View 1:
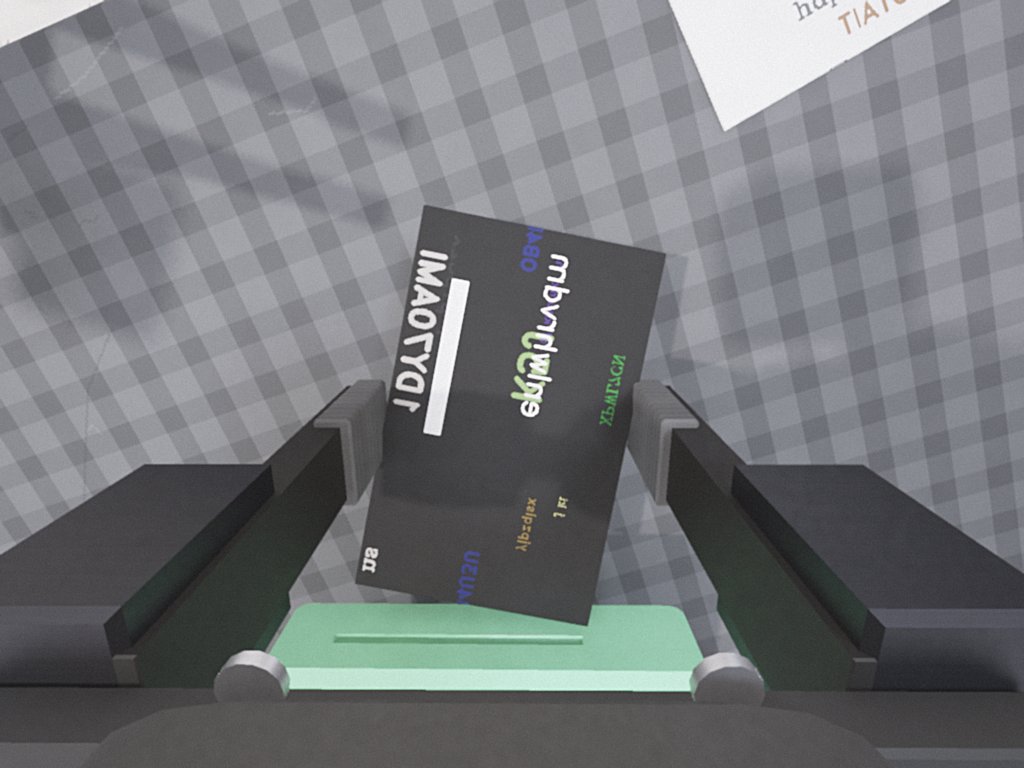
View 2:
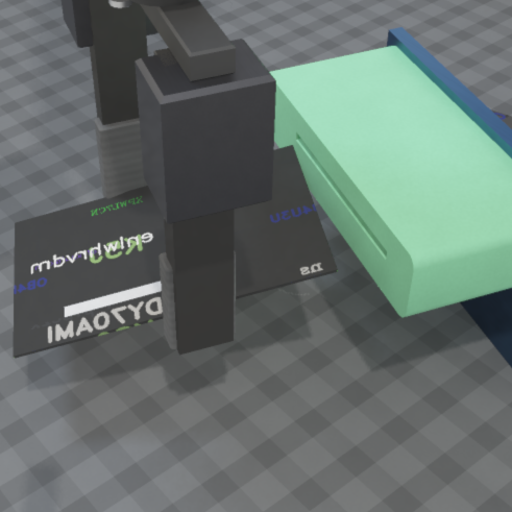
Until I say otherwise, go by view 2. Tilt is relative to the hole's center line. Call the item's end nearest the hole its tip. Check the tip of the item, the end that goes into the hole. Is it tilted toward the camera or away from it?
Toward the camera

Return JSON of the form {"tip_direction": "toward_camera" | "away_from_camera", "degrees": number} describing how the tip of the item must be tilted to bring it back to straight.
{"tip_direction": "away_from_camera", "degrees": 16.3}

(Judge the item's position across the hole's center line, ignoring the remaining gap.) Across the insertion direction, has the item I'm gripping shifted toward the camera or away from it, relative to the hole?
It has shifted away from the camera.

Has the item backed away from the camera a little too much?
Yes

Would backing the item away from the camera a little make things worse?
Yes

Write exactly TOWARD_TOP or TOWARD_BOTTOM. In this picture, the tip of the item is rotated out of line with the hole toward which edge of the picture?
TOWARD_TOP

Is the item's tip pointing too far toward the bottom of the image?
No

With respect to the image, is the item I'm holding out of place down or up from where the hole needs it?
down

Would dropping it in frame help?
No

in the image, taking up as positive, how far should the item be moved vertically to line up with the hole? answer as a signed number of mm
+1.7 mm
